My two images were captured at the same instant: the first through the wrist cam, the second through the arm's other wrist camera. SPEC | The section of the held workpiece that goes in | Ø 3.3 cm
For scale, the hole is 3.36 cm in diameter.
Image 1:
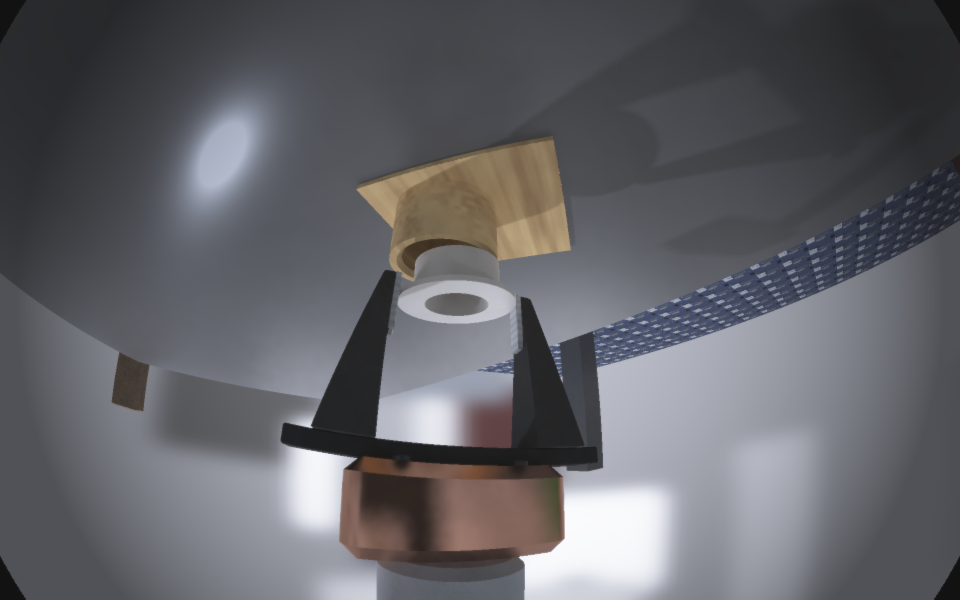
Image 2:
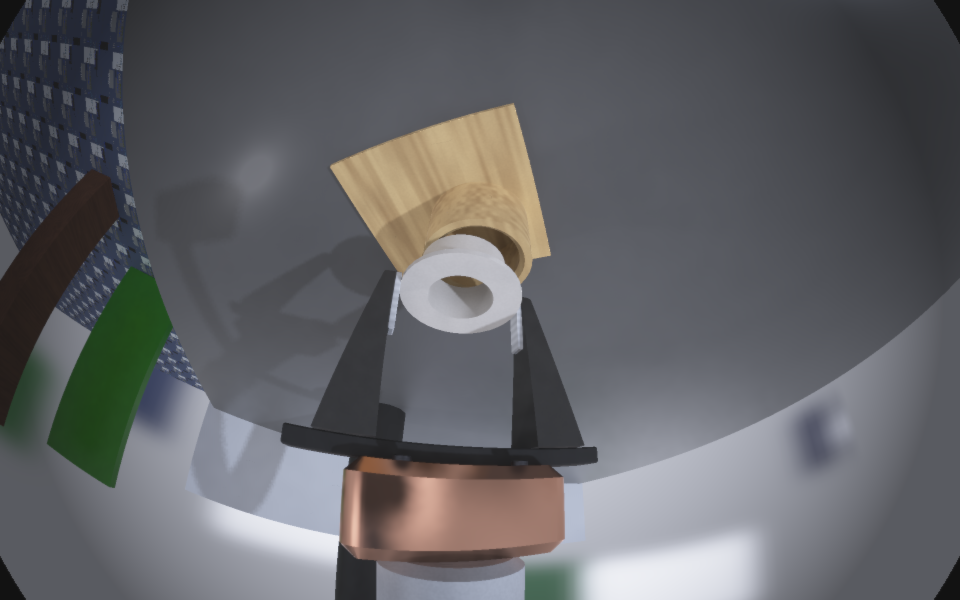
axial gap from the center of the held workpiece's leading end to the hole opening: 2 mm
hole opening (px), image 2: (477, 262)
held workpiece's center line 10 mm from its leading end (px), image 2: (461, 285)
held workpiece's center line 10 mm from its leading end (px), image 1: (456, 289)
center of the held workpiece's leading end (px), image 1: (457, 266)
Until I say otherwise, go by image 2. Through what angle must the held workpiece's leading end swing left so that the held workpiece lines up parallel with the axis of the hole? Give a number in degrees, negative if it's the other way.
0
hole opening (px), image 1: (443, 264)
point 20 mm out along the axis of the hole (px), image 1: (441, 311)
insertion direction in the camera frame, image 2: [0.02, -0.77, 0.63]
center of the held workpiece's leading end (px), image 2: (463, 267)
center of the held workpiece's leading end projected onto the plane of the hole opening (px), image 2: (463, 264)
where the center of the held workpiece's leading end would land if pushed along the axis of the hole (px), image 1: (457, 262)
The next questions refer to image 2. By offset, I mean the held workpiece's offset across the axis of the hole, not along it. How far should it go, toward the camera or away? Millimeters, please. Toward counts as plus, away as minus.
+1 mm
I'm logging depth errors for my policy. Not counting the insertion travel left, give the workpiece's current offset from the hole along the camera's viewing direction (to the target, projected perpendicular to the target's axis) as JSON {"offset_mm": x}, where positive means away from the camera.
{"offset_mm": 1}
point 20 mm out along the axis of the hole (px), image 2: (475, 302)
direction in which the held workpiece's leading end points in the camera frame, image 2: [0.03, -0.77, 0.64]
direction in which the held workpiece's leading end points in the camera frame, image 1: [-0.02, -0.93, 0.37]
